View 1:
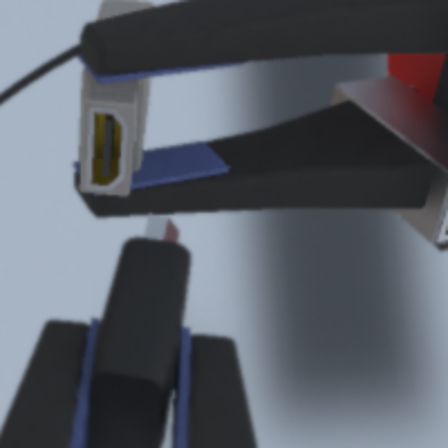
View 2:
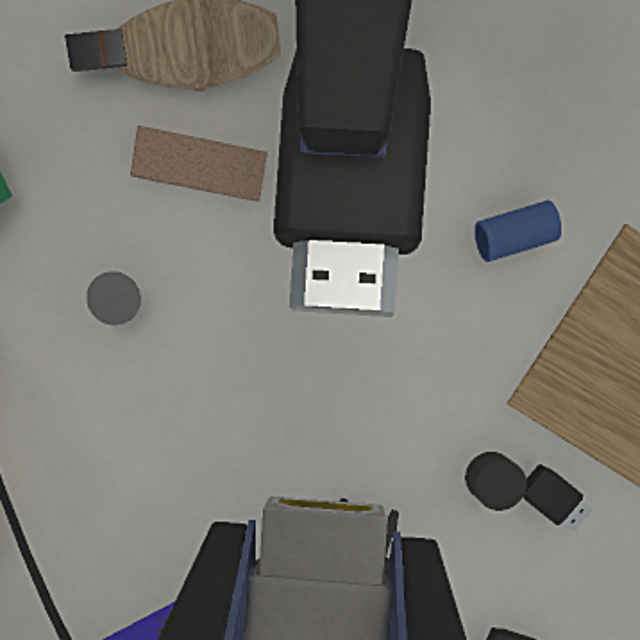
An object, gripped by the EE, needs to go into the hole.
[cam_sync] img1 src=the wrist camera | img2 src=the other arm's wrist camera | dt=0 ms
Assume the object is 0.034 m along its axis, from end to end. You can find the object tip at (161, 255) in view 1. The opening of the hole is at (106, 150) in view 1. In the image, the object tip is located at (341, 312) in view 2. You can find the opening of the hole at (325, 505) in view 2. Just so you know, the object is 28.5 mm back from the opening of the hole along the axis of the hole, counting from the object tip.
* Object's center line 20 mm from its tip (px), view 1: (140, 348)
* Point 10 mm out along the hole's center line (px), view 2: (330, 440)
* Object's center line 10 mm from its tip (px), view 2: (346, 237)
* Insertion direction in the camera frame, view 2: [-0.07, 0.99, 0.08]
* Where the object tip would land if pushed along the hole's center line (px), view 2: (325, 522)
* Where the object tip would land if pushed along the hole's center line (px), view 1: (168, 155)

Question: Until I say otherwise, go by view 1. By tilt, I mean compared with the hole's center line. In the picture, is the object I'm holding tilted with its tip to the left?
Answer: No

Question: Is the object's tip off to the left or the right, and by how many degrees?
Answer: The right, 5°
